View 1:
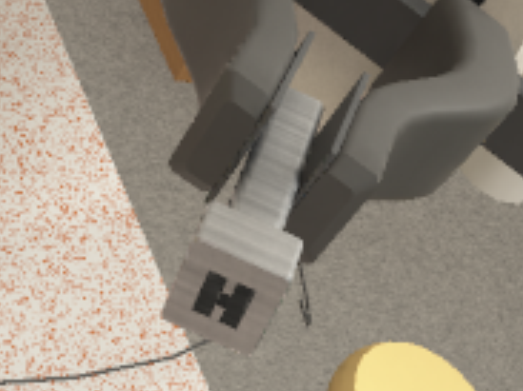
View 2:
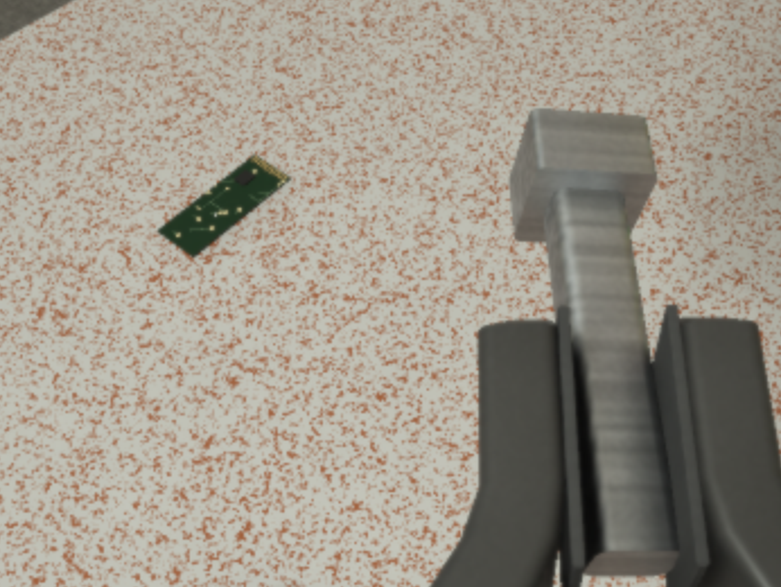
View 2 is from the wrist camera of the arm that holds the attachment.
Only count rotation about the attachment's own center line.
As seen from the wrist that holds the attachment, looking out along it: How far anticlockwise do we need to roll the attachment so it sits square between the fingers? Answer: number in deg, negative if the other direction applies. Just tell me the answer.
+11
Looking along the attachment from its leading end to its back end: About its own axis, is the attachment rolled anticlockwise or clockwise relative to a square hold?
anticlockwise
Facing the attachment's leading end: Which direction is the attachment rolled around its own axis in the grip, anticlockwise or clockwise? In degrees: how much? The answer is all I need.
11 deg anticlockwise
